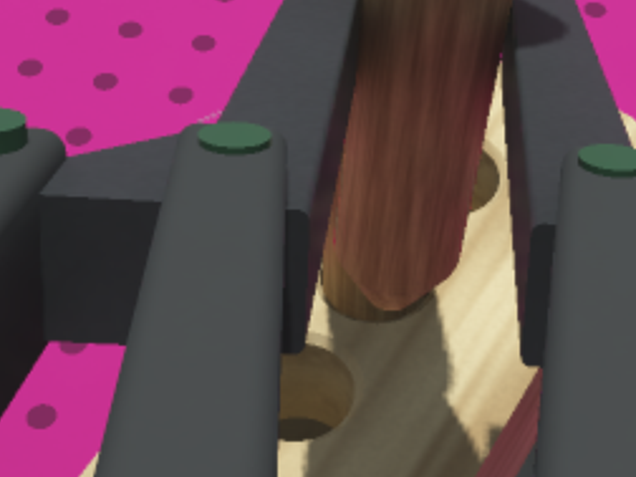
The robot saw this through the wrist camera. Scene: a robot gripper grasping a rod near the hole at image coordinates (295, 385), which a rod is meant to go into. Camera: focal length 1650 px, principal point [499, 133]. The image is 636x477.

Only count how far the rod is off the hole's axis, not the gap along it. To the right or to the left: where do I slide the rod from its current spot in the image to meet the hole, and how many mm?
To the left, 10 mm
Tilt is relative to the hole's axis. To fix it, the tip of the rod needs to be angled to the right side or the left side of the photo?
It needs to be angled to the right side.
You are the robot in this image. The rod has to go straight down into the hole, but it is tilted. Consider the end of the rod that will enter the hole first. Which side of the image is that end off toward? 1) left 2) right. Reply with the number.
1
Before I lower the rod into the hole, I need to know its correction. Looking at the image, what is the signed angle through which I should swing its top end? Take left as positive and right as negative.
4°
